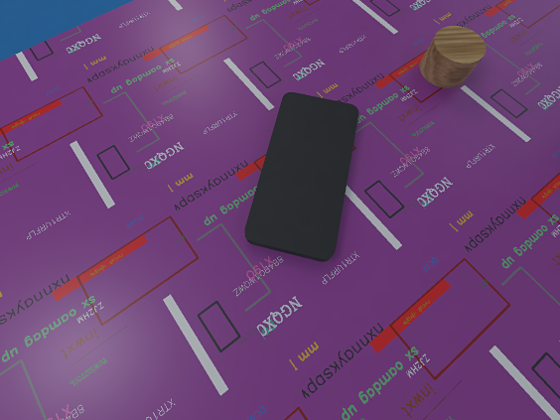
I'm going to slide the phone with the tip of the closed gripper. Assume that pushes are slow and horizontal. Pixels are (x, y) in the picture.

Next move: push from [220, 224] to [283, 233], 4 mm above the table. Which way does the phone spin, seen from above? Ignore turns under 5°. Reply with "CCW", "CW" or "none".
CCW
